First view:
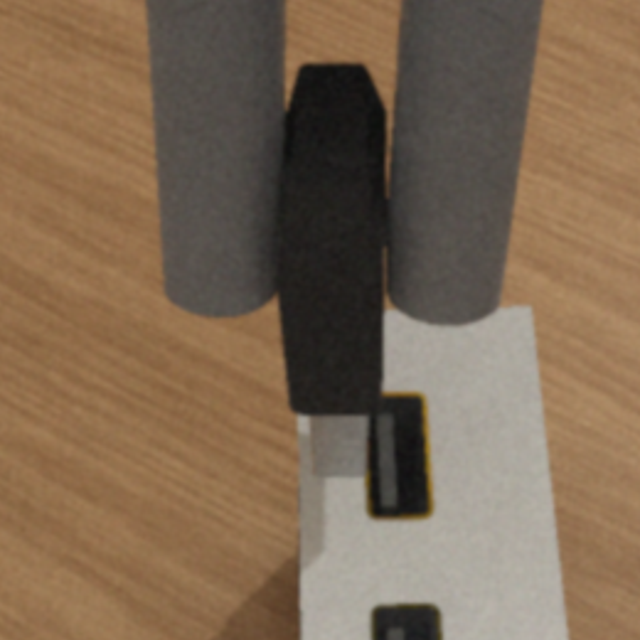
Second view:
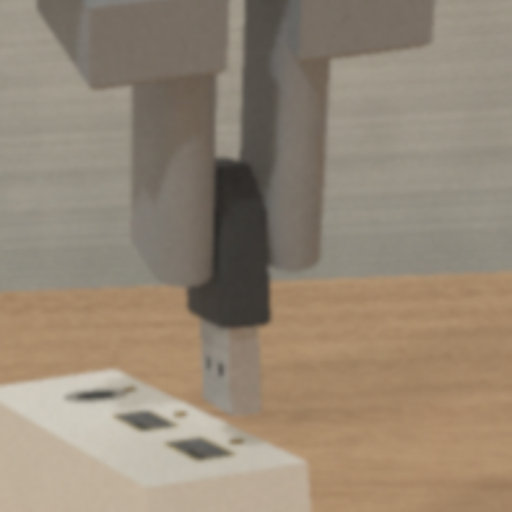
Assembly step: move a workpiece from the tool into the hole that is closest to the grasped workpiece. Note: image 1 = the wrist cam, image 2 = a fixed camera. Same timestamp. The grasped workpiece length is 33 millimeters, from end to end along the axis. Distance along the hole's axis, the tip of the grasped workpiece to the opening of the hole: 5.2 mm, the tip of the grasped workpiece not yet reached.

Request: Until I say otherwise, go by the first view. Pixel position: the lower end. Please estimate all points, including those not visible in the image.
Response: (341, 419)
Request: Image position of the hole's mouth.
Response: (397, 454)
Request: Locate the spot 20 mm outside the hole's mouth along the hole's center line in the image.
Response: (410, 313)
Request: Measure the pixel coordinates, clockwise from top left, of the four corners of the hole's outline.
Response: (365, 395), (422, 394), (430, 515), (370, 517)
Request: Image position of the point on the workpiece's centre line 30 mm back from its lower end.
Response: (331, 160)
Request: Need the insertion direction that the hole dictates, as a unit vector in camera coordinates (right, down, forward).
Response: [0.02, 0.42, 0.91]
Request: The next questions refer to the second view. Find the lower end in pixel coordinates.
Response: (232, 406)
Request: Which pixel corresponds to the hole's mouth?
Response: (199, 449)
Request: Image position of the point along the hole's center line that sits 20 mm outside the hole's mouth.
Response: (188, 303)
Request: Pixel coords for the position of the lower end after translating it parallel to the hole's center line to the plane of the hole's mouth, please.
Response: (235, 444)
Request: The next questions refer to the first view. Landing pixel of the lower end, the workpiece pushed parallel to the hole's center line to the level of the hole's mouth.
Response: (341, 451)
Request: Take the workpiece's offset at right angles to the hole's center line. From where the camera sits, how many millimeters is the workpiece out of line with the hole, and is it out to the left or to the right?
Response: 5 mm, to the left
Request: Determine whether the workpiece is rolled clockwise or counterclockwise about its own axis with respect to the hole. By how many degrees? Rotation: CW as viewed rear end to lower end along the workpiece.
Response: Clockwise, 3°
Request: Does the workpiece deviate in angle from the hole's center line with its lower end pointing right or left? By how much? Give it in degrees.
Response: Right, 2°
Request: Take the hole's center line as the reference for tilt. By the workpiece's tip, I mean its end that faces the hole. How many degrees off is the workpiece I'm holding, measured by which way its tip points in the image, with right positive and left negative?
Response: 2°
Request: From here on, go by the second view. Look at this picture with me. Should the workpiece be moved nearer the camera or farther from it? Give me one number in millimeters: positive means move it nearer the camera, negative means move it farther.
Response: +1 mm
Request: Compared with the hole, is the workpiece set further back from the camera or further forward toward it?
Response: Further back
